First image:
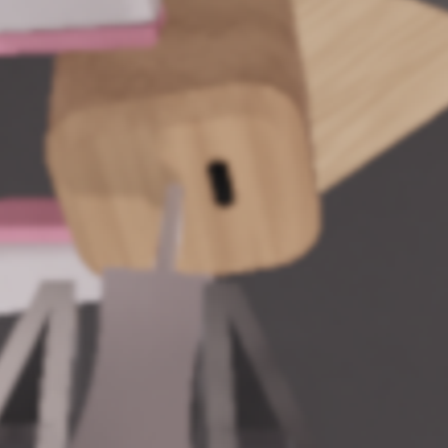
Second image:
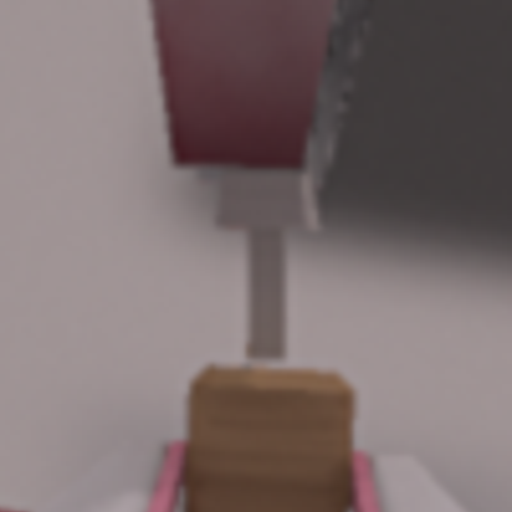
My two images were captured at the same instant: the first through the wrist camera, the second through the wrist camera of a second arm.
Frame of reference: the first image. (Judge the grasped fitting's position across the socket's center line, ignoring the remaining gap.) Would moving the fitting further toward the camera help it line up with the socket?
Yes

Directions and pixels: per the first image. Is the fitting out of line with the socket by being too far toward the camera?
No

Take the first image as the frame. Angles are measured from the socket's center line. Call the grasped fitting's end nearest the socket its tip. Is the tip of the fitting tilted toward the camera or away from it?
away

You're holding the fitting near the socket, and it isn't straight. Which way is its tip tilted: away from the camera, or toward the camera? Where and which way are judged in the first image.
away

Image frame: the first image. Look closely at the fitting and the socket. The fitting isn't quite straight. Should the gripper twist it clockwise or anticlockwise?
anticlockwise

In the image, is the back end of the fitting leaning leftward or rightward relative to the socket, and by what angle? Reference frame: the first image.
Leftward, 5°

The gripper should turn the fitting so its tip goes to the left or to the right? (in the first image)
So the tip goes to the left.

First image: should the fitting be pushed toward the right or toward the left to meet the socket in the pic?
toward the right

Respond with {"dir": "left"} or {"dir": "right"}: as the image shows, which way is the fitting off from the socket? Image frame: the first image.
{"dir": "left"}

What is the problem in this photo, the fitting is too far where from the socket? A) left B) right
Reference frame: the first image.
A
